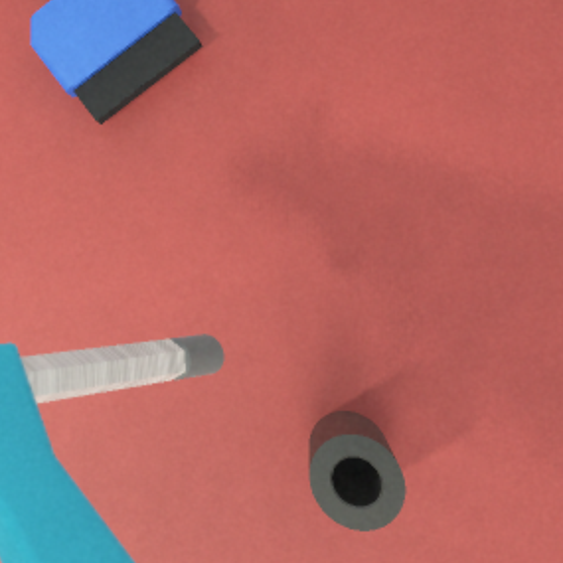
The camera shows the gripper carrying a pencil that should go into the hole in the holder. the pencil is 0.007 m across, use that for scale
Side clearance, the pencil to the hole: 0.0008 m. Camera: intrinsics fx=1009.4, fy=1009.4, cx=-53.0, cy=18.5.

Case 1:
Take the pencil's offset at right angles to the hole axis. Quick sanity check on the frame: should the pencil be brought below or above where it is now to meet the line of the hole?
Below

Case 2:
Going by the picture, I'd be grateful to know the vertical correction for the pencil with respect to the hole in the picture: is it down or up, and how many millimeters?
Down, 23.8 mm

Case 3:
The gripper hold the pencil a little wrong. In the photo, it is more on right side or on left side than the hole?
Left side

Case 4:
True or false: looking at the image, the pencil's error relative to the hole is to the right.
False

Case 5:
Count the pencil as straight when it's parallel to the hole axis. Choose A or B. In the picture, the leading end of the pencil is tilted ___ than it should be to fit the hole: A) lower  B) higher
B

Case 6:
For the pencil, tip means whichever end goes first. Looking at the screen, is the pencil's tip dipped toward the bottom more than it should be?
No

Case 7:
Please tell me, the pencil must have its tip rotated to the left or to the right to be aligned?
To the left.
